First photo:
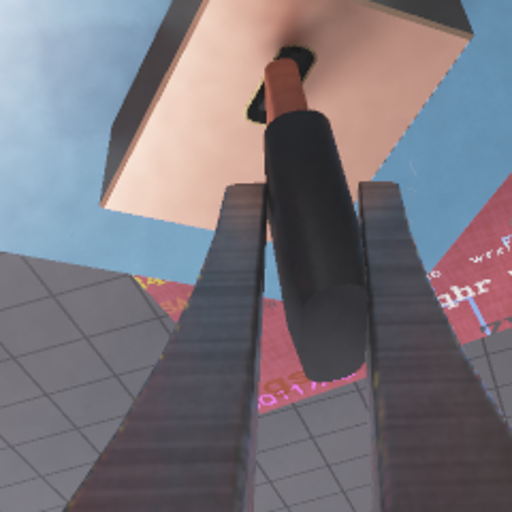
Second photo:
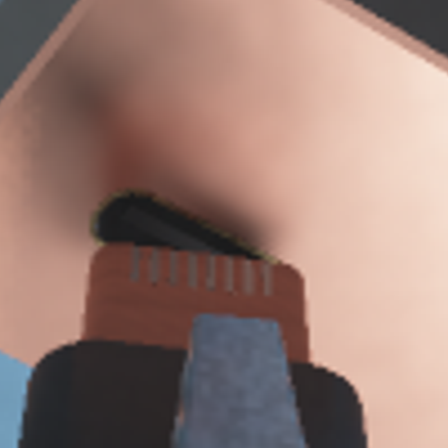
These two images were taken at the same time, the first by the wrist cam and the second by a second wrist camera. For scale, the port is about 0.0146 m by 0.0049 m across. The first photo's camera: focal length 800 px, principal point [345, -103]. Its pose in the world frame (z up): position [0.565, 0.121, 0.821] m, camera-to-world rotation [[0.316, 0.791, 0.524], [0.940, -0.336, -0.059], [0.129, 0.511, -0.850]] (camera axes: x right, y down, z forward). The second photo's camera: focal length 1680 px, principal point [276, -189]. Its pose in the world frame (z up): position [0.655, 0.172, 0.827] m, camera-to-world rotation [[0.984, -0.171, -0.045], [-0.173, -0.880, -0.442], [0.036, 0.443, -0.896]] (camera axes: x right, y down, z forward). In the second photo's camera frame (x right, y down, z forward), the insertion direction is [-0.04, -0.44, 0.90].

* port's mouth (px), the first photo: [279, 86]
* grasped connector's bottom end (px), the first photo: [281, 97]
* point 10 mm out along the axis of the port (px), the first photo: [284, 142]
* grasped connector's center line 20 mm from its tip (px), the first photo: [309, 222]
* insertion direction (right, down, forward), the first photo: [-0.13, -0.51, 0.85]
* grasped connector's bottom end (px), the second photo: [196, 278]
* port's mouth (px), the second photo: [196, 257]
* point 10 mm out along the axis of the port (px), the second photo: [195, 368]
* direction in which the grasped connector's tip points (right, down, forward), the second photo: [-0.04, -0.35, 0.94]
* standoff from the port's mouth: 2.2 mm
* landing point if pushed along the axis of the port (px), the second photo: [197, 255]
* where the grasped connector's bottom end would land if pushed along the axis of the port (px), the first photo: [280, 86]
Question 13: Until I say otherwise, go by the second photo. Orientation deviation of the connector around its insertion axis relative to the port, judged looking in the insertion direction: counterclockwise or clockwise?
counterclockwise
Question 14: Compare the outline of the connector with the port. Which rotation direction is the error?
Counterclockwise
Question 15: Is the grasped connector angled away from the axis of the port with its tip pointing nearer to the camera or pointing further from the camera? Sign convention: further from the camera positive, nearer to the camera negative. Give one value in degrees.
6
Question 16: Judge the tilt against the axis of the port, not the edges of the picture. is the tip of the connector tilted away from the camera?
yes
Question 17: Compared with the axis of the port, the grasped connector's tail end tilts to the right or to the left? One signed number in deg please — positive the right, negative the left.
0
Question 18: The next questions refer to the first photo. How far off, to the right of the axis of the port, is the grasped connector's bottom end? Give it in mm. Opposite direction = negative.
0.1
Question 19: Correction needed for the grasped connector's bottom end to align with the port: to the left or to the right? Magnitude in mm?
0.1 mm left
